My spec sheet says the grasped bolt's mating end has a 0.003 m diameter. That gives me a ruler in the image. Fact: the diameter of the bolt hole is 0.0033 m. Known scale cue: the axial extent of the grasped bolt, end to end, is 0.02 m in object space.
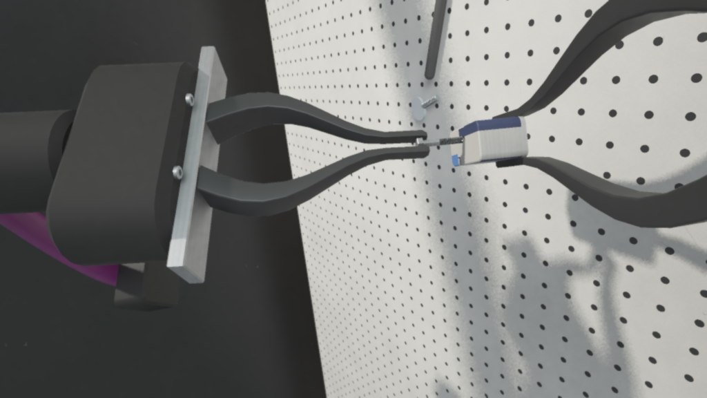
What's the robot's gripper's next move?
It's lined up and straight, so push it straight in.
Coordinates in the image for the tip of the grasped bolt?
(462, 139)
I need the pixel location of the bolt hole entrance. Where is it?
(463, 139)
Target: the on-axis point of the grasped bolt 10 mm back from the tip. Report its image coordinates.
(439, 142)
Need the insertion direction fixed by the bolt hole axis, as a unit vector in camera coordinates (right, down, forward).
[0.99, -0.11, 0.07]
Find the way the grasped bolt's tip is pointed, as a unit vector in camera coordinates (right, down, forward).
[0.99, -0.11, 0.07]
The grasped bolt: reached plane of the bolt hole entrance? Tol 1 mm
yes
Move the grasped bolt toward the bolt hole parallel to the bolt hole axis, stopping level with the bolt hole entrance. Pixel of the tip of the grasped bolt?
(463, 139)
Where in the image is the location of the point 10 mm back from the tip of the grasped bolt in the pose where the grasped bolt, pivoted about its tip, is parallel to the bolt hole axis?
(439, 142)
